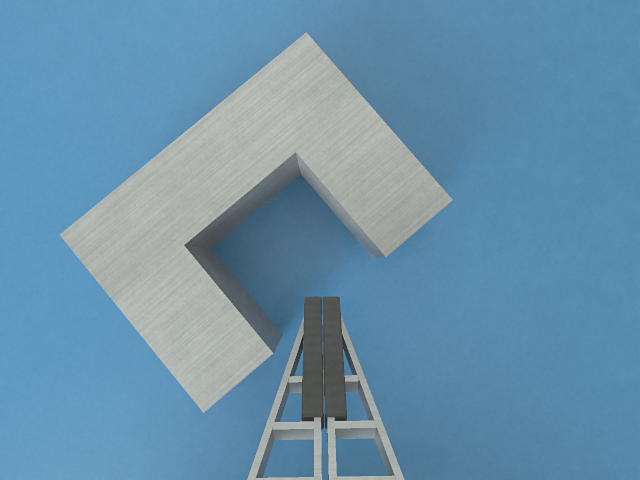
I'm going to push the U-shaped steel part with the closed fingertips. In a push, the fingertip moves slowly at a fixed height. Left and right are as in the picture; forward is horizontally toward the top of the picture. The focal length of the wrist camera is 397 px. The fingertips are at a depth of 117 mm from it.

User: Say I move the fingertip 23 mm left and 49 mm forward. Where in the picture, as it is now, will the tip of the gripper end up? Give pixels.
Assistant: (246, 139)

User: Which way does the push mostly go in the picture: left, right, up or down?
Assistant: up

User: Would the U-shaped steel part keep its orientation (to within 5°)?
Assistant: No

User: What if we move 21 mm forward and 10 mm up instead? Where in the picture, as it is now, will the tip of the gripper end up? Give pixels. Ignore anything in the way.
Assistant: (322, 229)

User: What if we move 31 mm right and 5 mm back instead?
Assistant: (428, 322)
